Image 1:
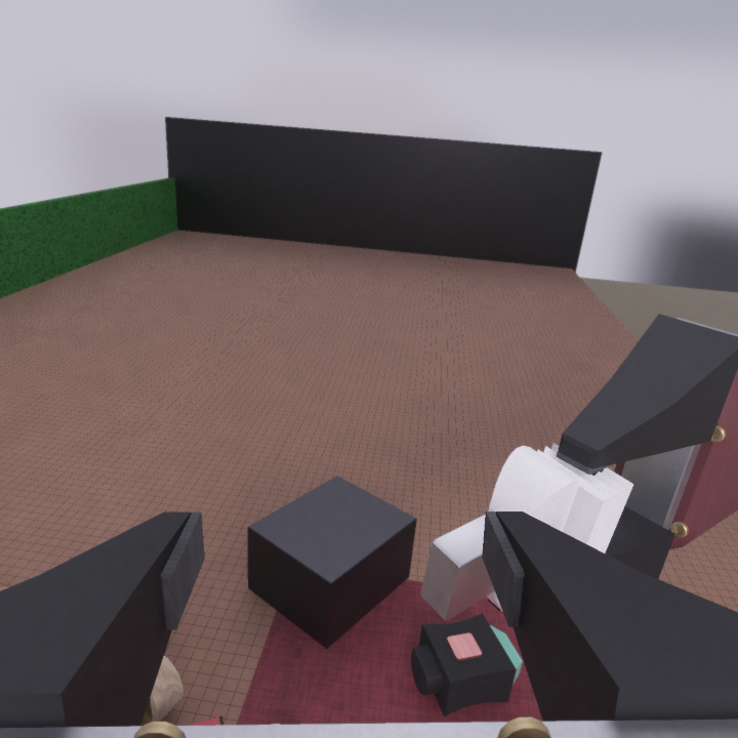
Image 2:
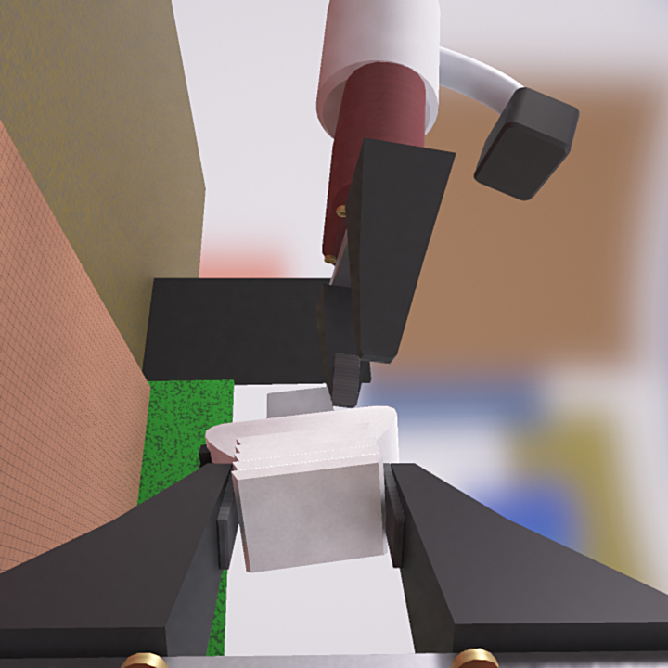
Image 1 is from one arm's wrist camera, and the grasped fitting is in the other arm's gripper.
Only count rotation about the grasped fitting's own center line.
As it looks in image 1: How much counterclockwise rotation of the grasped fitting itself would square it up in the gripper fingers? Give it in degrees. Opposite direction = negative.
5
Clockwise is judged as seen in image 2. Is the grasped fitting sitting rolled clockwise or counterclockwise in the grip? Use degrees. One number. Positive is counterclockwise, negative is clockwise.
5
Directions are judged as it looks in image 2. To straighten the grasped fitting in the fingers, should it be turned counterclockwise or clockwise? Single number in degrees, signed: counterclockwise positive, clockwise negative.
-5
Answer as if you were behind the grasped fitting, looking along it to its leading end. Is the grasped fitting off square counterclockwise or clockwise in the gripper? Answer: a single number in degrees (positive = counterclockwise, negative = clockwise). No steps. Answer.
5
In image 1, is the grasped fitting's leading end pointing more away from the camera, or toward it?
Toward
